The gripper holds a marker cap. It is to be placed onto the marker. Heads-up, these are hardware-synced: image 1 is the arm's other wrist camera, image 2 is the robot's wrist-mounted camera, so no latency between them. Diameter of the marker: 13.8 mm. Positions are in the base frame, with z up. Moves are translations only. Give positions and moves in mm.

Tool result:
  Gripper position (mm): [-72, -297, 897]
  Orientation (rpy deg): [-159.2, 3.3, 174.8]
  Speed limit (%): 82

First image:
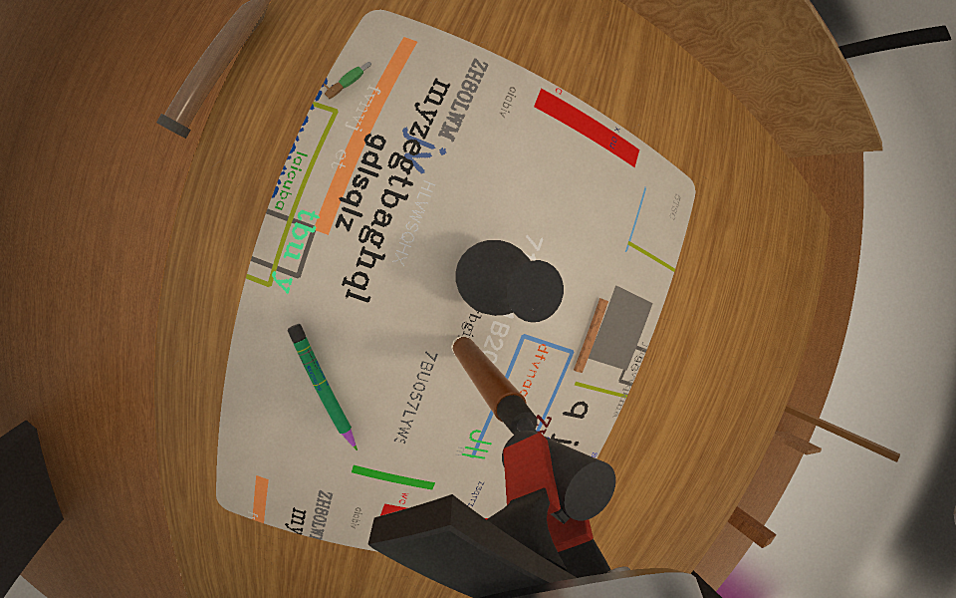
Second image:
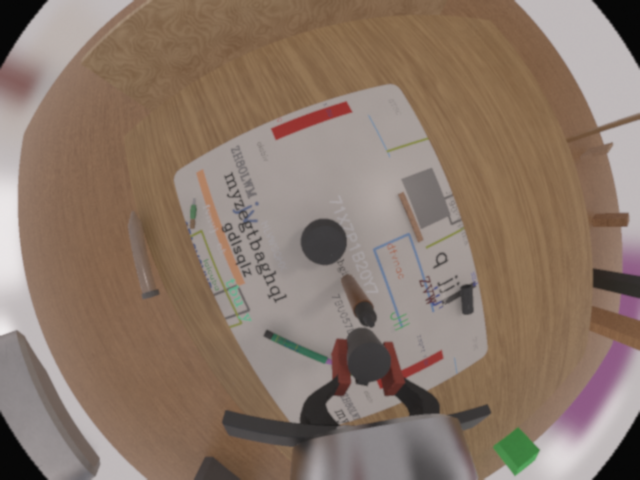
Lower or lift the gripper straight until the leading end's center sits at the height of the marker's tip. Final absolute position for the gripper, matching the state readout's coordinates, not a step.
[-72, -297, 884]
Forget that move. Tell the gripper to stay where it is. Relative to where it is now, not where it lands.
[0, 0, 0]
